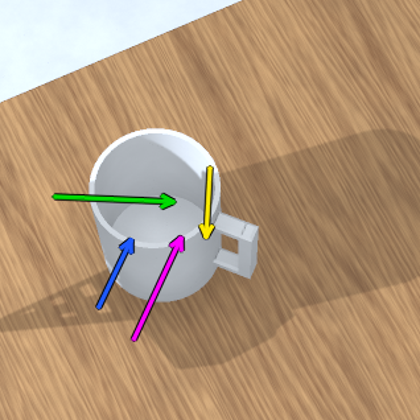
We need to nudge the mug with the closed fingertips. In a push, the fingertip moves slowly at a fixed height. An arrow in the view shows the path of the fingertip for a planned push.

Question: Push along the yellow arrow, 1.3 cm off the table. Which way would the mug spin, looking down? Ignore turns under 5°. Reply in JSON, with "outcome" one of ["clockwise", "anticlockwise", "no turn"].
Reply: {"outcome": "clockwise"}
